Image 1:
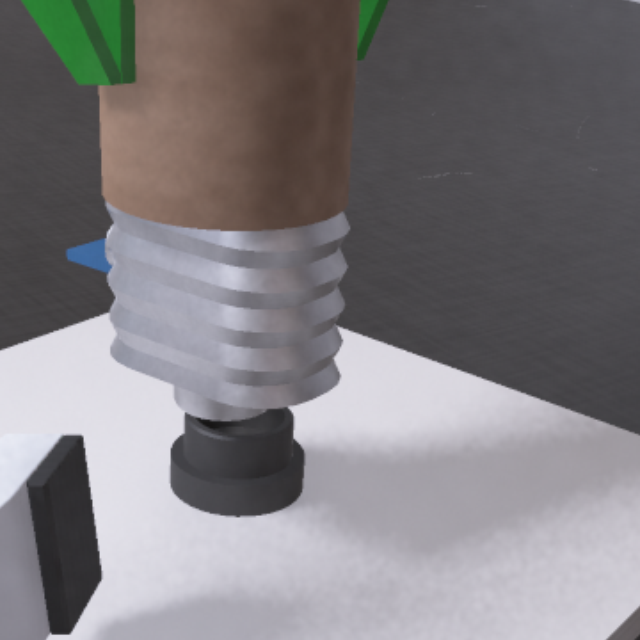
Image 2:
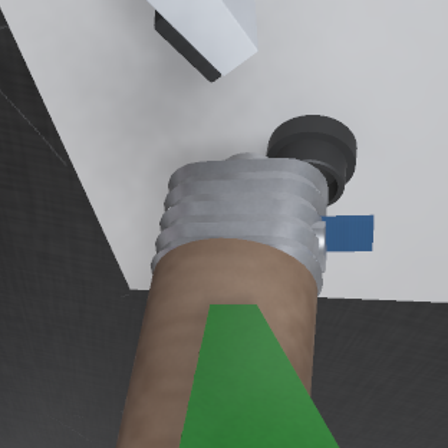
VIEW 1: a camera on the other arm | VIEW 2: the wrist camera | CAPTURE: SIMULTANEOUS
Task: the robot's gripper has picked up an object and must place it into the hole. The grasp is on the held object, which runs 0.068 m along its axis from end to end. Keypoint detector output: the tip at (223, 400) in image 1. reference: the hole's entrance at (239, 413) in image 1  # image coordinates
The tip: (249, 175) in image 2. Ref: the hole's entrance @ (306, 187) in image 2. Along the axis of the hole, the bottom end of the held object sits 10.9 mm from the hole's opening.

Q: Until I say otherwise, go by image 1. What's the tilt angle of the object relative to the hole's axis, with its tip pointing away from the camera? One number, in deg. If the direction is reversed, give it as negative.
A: -1

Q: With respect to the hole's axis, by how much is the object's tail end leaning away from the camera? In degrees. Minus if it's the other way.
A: 1

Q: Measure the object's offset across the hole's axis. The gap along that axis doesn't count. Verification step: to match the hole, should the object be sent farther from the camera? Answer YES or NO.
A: YES

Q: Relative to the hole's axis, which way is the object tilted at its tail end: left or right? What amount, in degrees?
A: Left, 1°

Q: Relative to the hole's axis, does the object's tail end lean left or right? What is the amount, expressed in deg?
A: Left, 1°
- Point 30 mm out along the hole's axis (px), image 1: (248, 219)
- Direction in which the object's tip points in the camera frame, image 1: [-0.07, 0.88, 0.47]
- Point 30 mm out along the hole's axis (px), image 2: (293, 298)
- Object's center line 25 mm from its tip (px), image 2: (235, 276)
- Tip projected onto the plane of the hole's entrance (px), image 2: (256, 136)
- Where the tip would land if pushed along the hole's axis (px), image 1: (221, 472)

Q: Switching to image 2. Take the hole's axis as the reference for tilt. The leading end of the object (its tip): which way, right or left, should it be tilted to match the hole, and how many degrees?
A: Right, 2°

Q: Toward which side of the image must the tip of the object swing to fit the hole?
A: Right
